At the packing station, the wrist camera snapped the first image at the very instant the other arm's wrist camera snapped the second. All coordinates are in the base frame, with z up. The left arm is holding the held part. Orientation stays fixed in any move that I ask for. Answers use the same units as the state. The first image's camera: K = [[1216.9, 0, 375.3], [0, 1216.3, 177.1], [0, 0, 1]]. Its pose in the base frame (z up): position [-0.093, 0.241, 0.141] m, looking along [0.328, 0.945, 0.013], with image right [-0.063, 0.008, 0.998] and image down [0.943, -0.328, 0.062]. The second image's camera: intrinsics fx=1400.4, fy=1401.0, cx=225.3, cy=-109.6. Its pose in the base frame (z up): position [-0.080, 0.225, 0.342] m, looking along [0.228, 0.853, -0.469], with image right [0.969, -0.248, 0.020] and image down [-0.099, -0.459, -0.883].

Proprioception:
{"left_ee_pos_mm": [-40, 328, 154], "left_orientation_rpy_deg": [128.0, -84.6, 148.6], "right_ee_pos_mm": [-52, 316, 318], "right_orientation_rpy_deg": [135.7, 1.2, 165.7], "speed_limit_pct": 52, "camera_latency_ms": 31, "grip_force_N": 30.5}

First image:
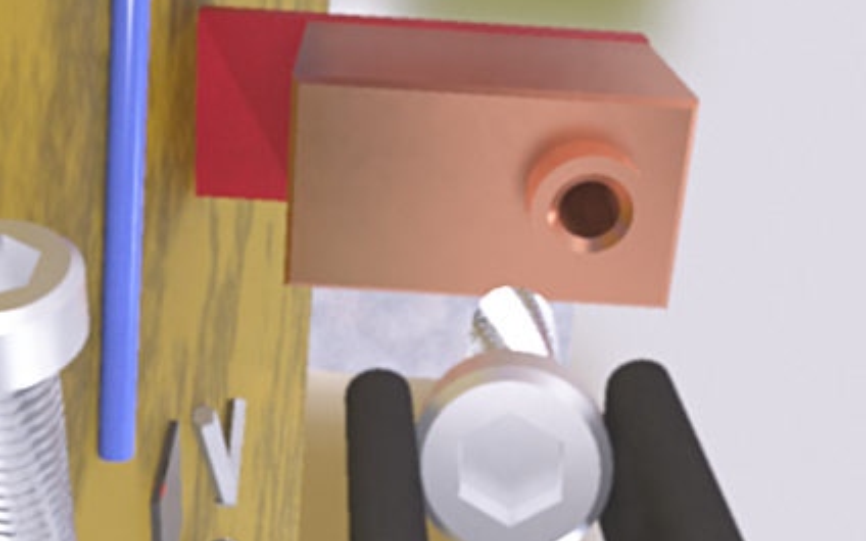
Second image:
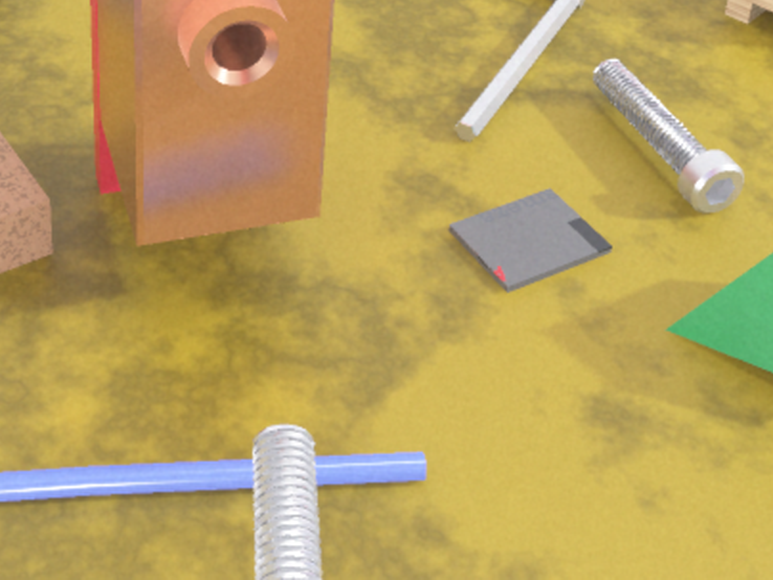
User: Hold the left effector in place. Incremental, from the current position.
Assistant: [0, 0, 0]
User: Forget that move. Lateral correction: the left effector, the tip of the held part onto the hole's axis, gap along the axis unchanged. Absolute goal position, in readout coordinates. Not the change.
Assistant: [-28, 328, 177]
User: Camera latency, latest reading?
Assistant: 31 ms
